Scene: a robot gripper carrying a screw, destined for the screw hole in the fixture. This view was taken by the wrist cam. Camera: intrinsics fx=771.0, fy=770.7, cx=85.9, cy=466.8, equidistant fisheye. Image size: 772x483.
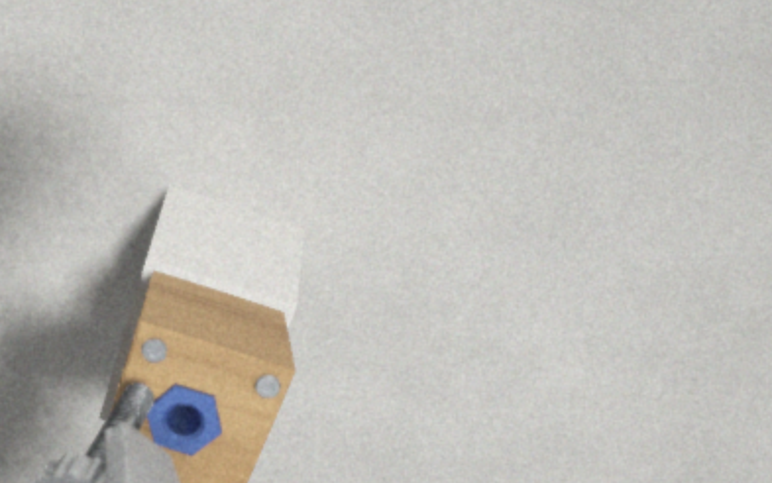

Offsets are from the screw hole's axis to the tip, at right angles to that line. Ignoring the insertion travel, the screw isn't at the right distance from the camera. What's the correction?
Move it farther from the camera.
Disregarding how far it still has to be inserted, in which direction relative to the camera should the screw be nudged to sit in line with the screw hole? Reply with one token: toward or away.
away
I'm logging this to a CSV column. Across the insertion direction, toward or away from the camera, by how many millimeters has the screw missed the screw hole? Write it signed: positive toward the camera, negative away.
6.3
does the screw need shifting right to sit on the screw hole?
yes
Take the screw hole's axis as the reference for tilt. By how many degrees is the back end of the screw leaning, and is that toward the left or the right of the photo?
7°, toward the left.
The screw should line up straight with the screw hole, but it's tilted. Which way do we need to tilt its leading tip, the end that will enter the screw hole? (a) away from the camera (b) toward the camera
b
